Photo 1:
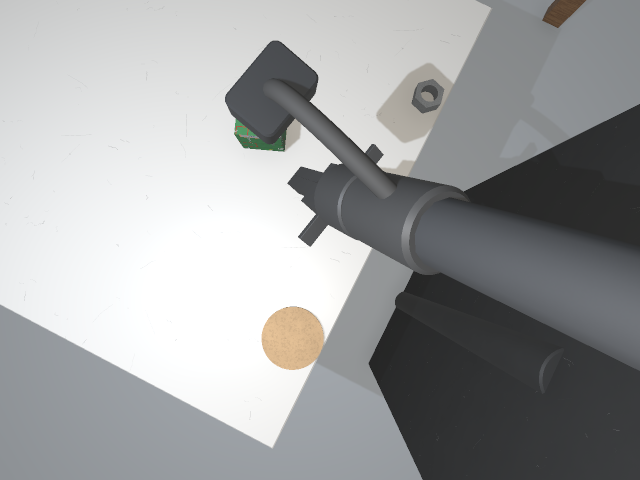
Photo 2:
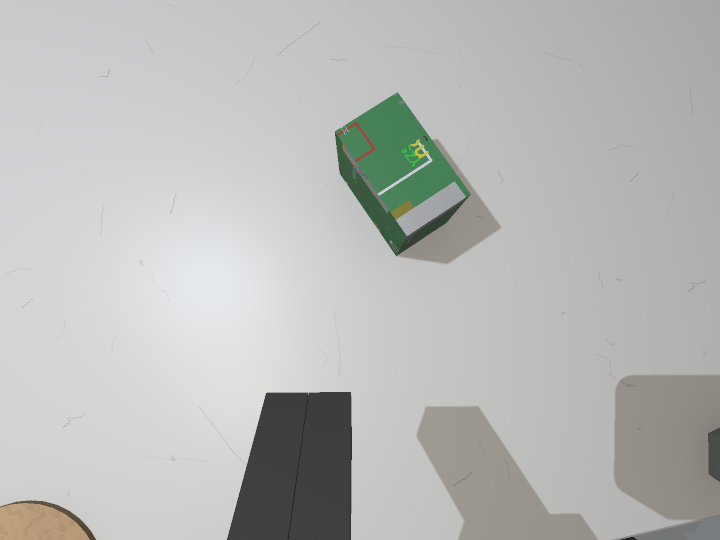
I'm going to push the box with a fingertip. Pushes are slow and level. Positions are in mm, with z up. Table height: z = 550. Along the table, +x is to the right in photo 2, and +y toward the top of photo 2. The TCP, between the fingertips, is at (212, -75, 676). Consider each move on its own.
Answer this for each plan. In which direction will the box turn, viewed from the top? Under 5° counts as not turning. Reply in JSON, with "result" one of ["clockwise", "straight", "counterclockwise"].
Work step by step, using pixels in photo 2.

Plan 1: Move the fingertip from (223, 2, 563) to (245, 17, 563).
Center of mass: (396, 182)
Path: (351, 236) to (390, 211)
Looking along the push, its line passes 8 mm right of the center of mass.
Pushing on the right turns it counterclockwise.
Answer: {"result": "counterclockwise"}

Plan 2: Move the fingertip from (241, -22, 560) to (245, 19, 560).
Center of mass: (396, 182)
Path: (383, 279) to (390, 209)
Looking along the push, its line passes 1 mm left of the center of mass.
The fingertip meets that side 50° from head-on, so it slides along it, and the force ends up right of the center of mass.
That turns it counterclockwise.
Answer: {"result": "counterclockwise"}

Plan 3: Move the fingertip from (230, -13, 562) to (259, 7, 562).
Center of mass: (396, 182)
Path: (364, 262) to (415, 229)
Looking along the push, its line passes 25 mm right of the center of mass.
Pushing on the right turns it counterclockwise.
Answer: {"result": "counterclockwise"}
